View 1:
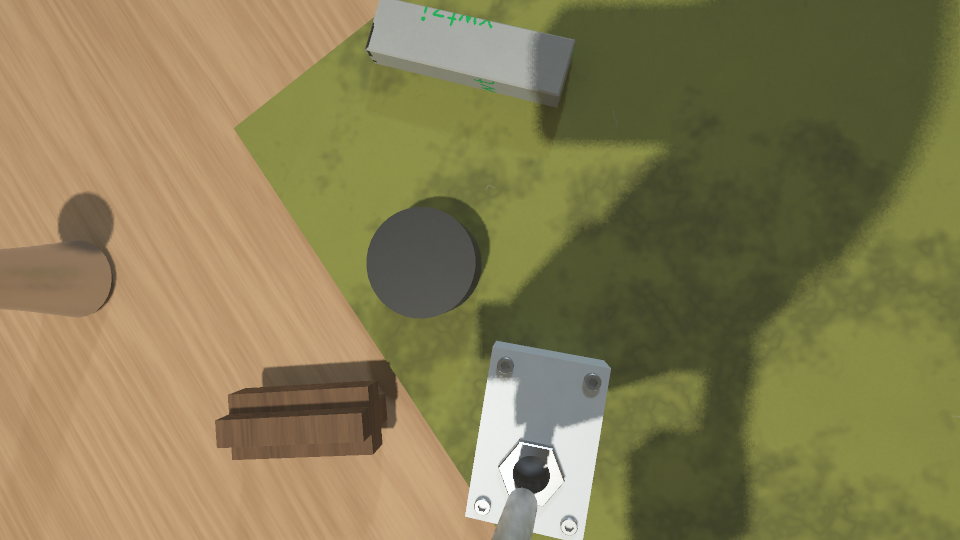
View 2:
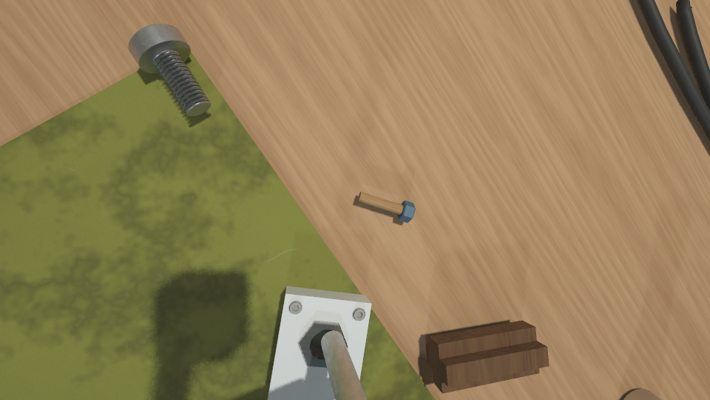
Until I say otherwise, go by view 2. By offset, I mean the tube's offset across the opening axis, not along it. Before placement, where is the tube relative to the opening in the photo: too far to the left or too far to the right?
It's too far to the right.

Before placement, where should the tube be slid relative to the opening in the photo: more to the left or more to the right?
It should be slid more to the left.

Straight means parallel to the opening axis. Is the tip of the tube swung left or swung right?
It's swung left.

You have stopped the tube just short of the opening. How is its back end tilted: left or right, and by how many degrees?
Right, 2°

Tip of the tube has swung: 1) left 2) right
1

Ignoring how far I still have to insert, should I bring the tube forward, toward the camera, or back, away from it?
I should bring it back.

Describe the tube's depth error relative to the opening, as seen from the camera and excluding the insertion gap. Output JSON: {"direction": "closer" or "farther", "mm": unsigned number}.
{"direction": "closer", "mm": 4.7}

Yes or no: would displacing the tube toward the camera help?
No

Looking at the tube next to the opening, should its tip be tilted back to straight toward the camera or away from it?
Its tip should be tilted back away from the camera.

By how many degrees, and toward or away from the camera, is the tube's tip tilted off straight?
10 degrees, toward the camera.

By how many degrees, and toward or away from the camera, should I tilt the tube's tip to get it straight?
10 degrees, away from the camera.
